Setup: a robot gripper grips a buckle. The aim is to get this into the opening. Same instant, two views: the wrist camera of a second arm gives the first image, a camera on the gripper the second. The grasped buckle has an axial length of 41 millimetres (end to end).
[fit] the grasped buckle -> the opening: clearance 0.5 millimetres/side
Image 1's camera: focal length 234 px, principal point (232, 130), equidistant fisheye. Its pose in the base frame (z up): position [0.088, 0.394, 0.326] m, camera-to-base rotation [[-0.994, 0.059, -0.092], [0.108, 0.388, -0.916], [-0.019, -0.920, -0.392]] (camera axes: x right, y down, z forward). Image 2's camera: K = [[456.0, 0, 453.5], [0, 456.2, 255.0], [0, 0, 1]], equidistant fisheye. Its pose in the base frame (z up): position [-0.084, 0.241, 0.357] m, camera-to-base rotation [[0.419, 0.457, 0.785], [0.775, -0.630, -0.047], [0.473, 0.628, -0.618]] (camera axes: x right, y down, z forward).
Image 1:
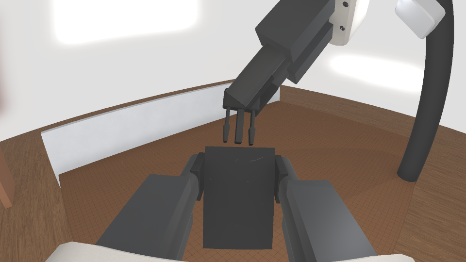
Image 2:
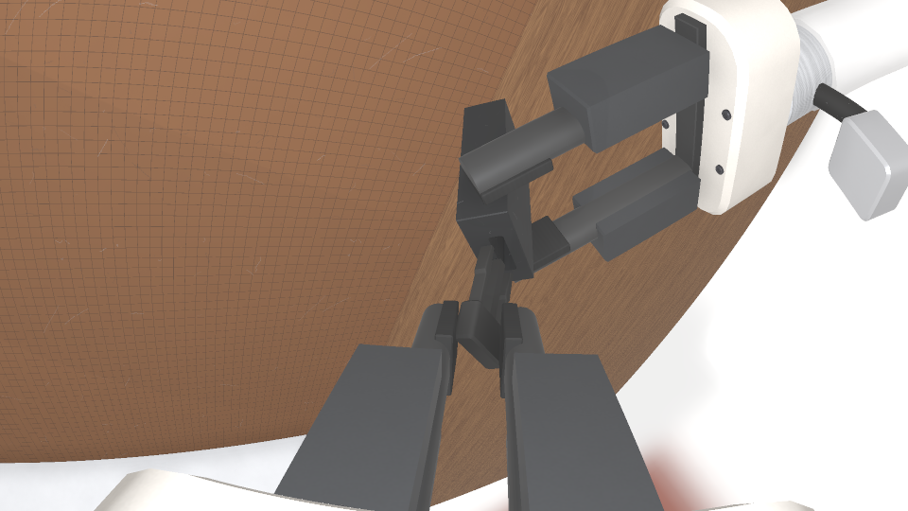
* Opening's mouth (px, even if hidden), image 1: (237, 148)
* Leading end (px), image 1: (238, 143)
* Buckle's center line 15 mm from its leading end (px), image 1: (239, 123)
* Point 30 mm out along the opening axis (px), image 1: (237, 107)
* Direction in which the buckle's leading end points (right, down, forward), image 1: [-0.08, 0.95, -0.31]
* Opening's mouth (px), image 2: (503, 254)
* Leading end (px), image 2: (497, 261)
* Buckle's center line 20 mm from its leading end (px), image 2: (489, 303)
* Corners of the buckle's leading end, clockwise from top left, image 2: (480, 246), (492, 244), (513, 275), (502, 276)
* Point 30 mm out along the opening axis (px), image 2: (502, 319)
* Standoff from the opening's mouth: 3.8 mm
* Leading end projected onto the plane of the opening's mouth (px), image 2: (497, 254)
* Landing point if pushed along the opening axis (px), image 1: (238, 148)
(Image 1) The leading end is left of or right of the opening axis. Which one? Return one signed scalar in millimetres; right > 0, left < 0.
0.7
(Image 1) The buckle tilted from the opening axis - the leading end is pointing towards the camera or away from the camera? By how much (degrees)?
8° towards
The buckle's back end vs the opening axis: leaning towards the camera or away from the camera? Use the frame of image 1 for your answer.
Away
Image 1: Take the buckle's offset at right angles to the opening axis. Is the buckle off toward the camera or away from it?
away
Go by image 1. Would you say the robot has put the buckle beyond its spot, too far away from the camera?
Yes
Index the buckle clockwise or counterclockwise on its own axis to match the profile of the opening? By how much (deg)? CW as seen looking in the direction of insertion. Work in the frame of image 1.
9° clockwise
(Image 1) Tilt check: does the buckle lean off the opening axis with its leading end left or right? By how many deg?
3° left
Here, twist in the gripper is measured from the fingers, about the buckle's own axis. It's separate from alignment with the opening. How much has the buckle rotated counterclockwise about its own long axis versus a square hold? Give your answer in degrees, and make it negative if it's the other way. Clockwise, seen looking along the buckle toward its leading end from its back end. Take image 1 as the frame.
28
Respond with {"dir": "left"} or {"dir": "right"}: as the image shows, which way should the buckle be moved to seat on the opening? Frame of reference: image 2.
{"dir": "right"}
